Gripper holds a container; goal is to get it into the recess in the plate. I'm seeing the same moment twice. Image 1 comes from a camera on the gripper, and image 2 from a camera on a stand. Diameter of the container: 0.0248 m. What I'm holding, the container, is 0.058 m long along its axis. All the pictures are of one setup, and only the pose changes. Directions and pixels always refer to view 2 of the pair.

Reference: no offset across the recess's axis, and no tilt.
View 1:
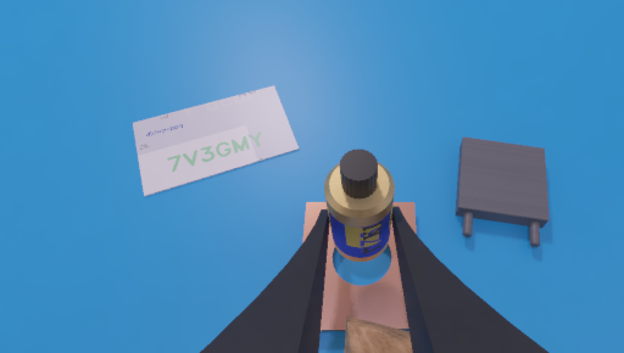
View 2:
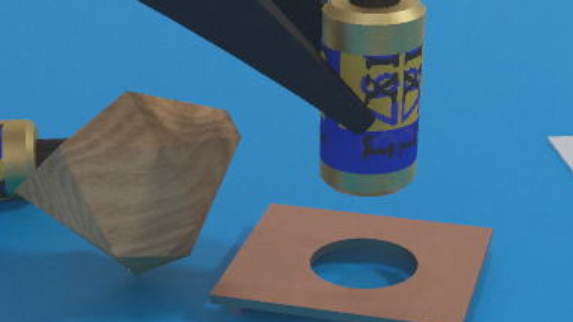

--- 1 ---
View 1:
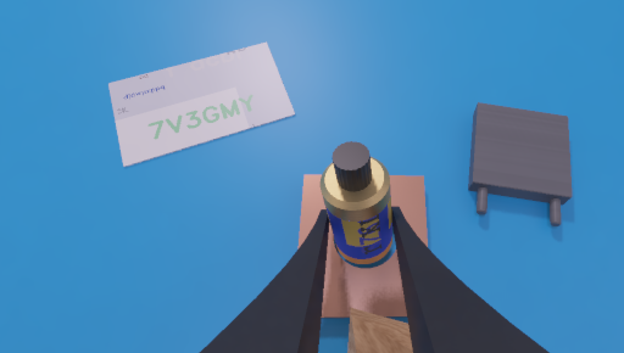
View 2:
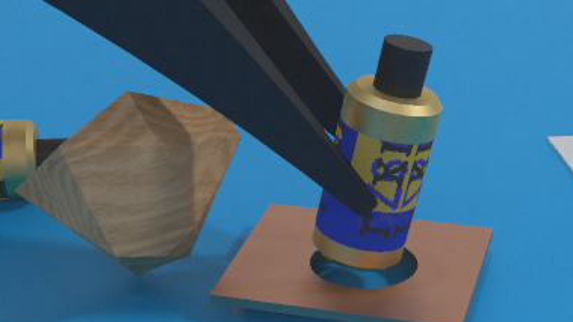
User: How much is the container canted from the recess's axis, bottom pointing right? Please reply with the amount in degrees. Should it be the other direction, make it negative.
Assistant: -11
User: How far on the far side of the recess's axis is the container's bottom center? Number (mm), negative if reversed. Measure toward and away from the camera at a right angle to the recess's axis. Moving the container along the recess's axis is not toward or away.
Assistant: +1.2
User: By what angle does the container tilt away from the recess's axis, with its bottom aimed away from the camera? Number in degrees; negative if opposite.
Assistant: -2

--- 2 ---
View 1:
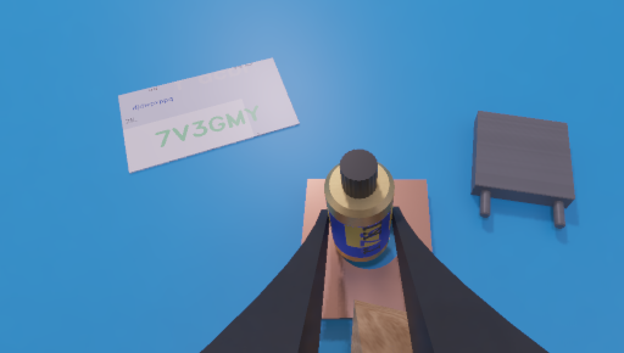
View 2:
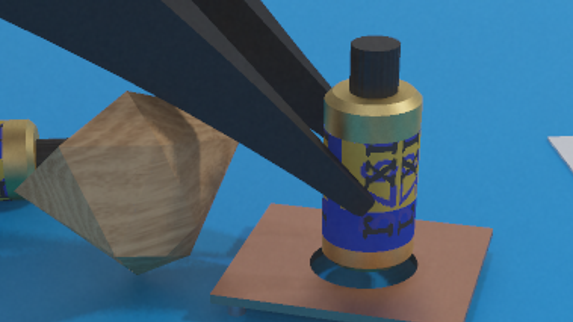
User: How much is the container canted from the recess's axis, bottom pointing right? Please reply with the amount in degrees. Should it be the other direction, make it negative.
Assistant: 0
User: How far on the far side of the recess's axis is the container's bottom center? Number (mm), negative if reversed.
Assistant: +3.5
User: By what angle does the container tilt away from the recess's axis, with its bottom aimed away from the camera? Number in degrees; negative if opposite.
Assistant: 0

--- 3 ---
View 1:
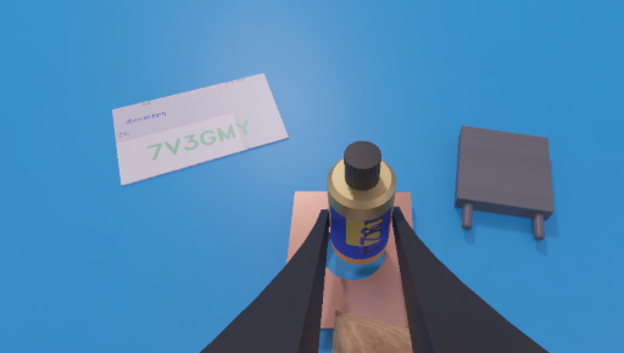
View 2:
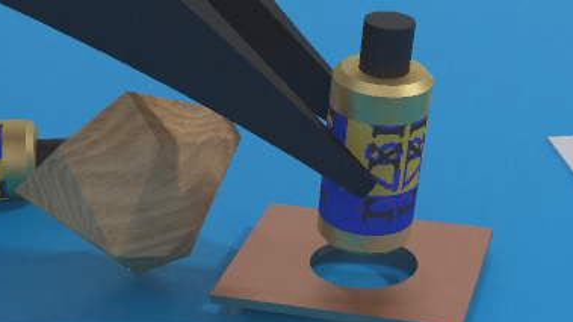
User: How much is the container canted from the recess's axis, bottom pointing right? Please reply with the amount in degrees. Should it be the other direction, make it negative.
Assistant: -4
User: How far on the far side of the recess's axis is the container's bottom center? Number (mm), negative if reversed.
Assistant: -2.6
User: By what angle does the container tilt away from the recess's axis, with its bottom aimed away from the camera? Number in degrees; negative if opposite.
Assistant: +3
